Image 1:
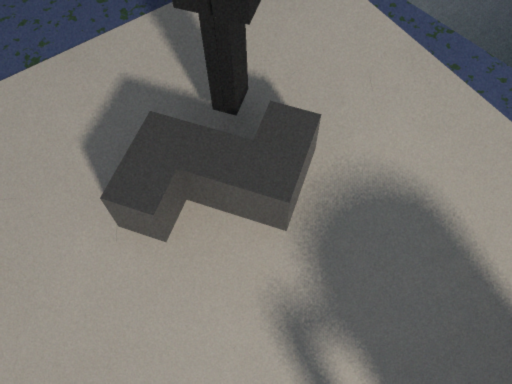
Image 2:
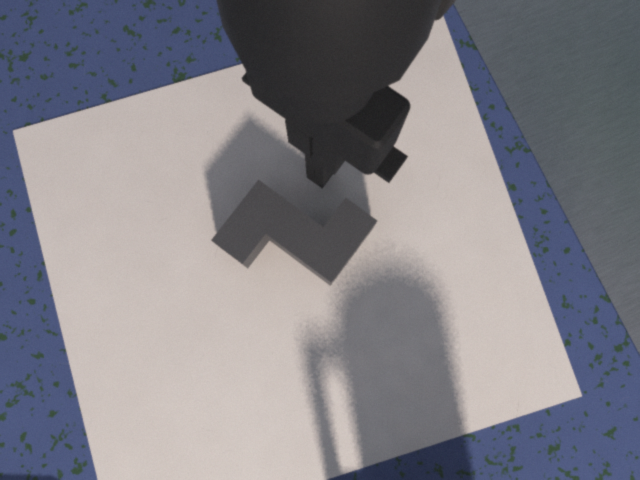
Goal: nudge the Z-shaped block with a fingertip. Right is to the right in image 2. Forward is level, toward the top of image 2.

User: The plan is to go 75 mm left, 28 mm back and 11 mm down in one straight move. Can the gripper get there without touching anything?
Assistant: No.
